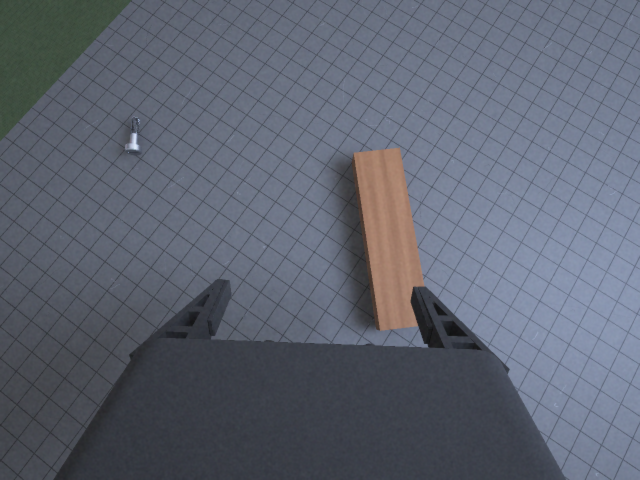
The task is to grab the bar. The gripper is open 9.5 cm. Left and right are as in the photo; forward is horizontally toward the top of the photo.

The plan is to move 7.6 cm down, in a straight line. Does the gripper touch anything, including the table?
Yes.
